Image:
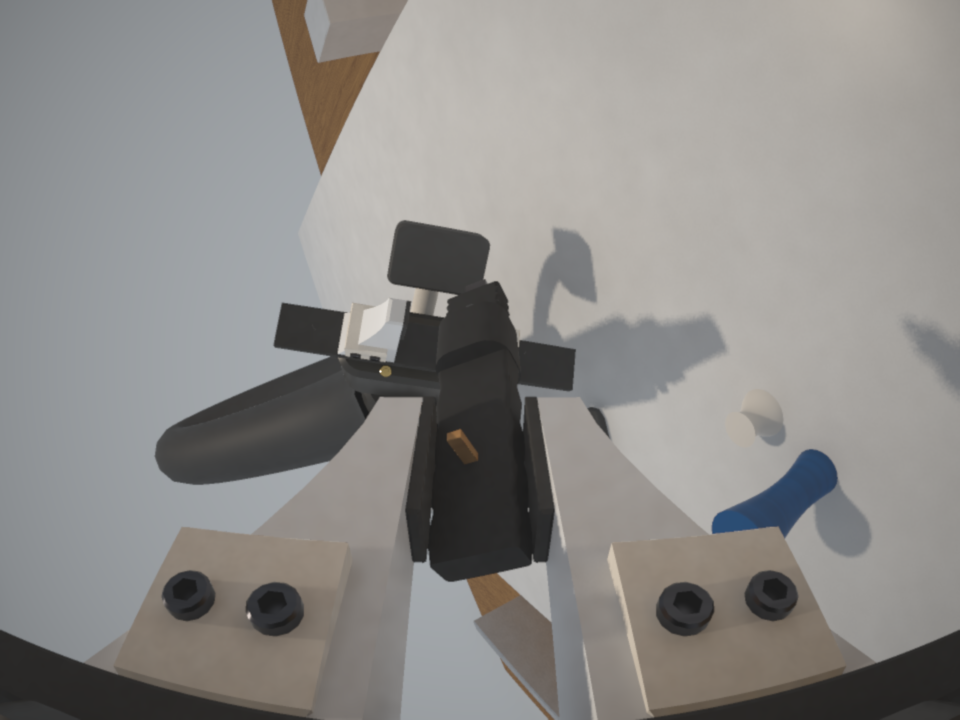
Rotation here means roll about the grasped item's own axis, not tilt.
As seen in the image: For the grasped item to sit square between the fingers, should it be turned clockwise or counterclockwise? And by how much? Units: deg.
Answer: clockwise, 24°
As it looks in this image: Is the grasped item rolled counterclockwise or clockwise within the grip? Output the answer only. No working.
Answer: counterclockwise
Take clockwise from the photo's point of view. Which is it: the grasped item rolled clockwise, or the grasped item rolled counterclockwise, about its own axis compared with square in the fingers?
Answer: counterclockwise
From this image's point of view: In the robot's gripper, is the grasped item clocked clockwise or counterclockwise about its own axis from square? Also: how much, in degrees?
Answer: counterclockwise, 24°
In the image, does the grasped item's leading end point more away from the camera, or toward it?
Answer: away
